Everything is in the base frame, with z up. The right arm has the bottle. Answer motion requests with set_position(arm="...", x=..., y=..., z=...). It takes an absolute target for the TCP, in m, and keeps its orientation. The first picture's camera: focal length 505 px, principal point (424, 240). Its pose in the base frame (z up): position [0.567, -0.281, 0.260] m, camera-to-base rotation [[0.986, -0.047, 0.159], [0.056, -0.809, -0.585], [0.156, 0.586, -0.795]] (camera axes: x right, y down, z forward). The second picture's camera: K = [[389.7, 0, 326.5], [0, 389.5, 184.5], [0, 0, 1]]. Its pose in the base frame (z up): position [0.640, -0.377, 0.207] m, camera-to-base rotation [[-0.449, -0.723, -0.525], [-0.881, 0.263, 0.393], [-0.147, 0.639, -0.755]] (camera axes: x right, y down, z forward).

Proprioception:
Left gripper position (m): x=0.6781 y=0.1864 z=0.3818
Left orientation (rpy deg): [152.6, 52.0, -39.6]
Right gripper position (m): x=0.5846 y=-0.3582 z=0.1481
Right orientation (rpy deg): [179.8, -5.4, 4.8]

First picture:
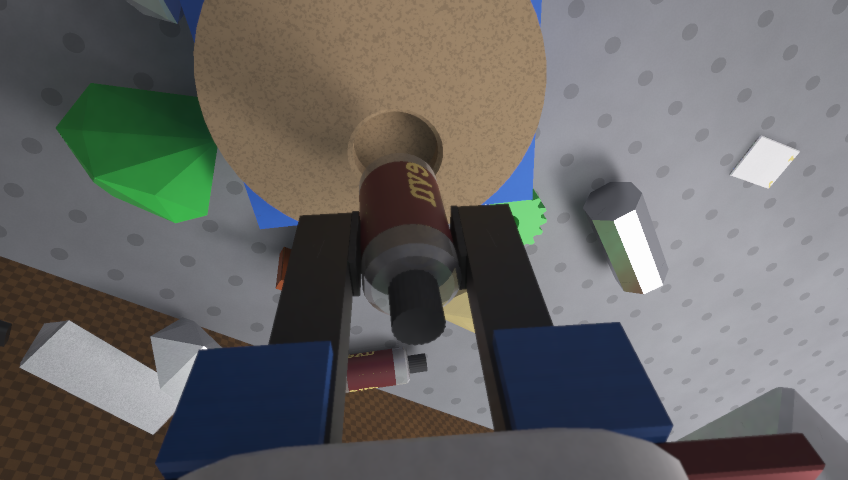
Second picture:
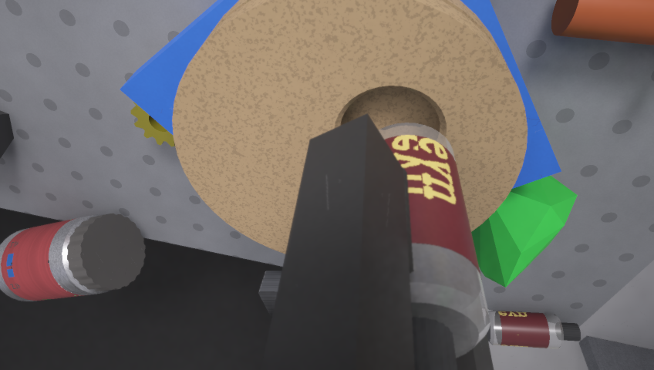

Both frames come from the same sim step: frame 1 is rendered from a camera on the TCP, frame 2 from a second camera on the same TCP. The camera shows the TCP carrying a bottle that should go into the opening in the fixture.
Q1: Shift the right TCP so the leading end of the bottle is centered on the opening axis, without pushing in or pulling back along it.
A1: set_position(arm="right", x=0.5841, y=-0.3543, z=0.1481)
